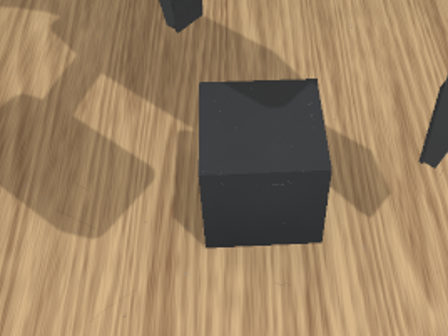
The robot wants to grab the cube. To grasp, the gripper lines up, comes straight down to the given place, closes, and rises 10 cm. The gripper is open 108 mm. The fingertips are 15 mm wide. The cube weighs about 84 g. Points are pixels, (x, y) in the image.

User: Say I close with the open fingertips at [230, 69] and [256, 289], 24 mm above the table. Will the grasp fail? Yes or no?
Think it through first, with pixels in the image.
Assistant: Way in: clear.
The fingers overlap it by 22 mm from their tips.
Width at the pads: 45 mm
Once gripped, the pads press on it head-on.
Weight: about 84 g
Center of mass: [261, 163], 7 mm horizontally from the middle of where it's gripped
The pads can hold that.
Answer: No
